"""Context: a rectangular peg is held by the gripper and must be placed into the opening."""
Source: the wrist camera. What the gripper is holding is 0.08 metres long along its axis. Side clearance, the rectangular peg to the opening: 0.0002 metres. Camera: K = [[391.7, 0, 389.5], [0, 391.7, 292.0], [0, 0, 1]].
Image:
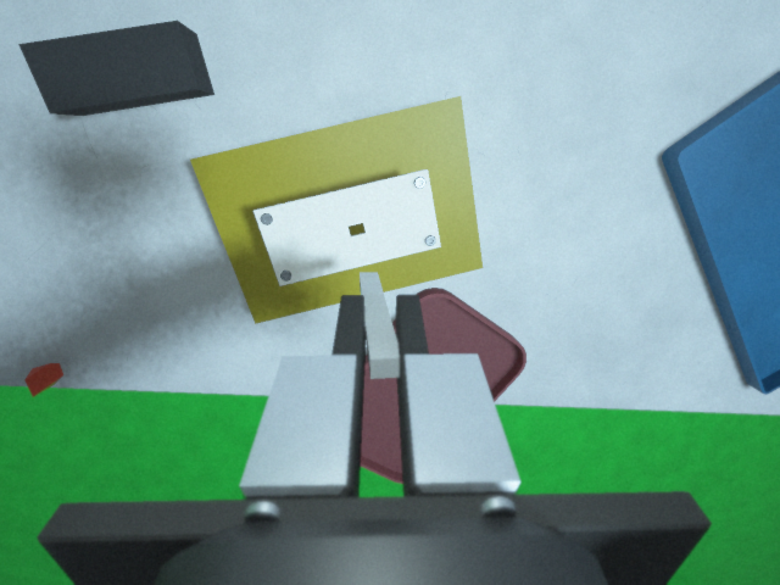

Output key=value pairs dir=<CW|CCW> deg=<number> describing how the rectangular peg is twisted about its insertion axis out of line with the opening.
dir=CW deg=13

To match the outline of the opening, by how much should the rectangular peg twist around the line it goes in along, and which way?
Anticlockwise, 13°.

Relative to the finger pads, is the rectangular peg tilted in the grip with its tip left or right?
left

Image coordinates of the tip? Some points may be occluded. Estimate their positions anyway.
(368, 278)

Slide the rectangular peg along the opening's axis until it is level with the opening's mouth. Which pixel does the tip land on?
(363, 251)

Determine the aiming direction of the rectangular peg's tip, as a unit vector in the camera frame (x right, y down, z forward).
[-0.11, -0.32, 0.94]

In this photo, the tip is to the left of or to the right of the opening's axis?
right

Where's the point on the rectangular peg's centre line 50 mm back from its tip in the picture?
(377, 322)

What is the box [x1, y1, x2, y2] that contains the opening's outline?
[347, 222, 365, 236]

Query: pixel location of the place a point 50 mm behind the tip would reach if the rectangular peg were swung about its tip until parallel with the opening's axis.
(378, 330)

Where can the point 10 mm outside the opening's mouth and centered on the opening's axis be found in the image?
(357, 234)

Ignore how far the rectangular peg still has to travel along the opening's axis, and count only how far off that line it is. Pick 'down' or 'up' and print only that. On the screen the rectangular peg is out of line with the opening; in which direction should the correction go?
up

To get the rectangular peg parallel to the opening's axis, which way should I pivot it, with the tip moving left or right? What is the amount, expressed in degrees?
0°

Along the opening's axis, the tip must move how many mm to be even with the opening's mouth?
Can't tell exactly from nearly end-on: about 26 to 49 mm. A look from the side would help.

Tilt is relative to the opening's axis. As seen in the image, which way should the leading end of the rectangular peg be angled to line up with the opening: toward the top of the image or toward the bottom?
top

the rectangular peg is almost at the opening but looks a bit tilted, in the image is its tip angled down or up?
its tip is angled down.

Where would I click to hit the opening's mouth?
(356, 229)

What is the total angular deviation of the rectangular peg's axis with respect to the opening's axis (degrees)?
3°
